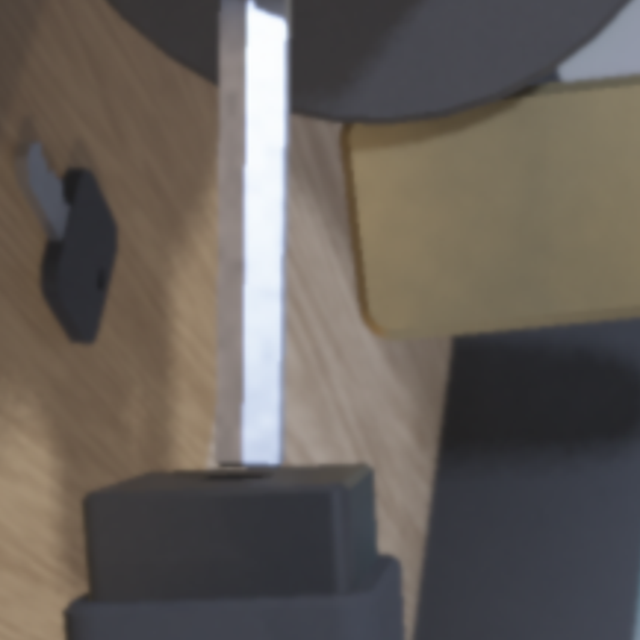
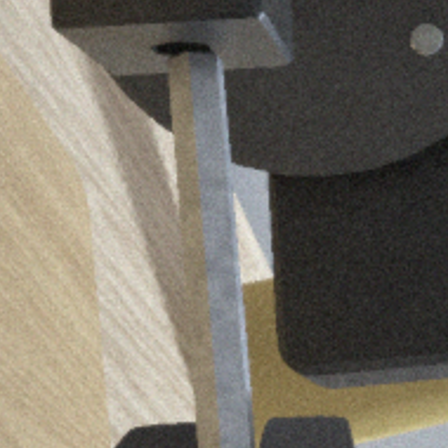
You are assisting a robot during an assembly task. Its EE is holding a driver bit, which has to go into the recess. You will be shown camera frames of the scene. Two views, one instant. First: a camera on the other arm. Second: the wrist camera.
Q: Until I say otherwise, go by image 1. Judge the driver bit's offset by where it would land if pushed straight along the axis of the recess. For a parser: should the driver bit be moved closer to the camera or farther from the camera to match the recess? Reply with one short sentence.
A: It should be moved farther from the camera.
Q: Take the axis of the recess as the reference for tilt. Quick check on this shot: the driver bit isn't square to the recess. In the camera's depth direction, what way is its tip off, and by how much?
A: Toward the camera, 3.9°
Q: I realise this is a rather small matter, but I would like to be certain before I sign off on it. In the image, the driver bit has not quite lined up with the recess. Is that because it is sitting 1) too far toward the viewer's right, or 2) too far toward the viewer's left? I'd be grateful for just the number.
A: 1
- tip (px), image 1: (249, 467)
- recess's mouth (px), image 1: (237, 476)
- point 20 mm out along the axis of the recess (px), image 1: (216, 147)
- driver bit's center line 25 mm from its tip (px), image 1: (255, 55)
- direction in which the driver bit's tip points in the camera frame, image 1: [-0.02, 1.00, 0.06]
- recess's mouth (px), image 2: (181, 49)
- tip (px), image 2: (194, 57)
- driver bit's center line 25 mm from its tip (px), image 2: (221, 377)
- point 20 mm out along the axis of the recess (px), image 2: (190, 306)
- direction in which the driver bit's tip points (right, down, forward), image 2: [-0.11, -0.98, 0.16]
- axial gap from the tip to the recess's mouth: 0.6 mm
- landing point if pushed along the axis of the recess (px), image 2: (194, 50)
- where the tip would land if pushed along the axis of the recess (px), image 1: (250, 477)
